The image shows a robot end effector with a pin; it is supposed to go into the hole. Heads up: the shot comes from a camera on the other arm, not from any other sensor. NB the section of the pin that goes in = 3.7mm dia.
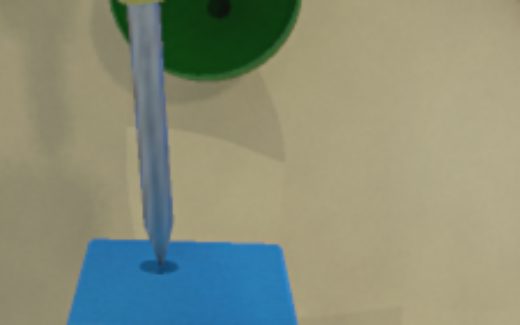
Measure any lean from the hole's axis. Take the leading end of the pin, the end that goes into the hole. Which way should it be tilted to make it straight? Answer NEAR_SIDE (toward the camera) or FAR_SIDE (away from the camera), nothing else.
NEAR_SIDE

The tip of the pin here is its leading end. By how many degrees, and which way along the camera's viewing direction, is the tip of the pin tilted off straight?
2.3° away from the camera

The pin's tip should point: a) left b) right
a

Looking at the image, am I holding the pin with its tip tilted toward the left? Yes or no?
No
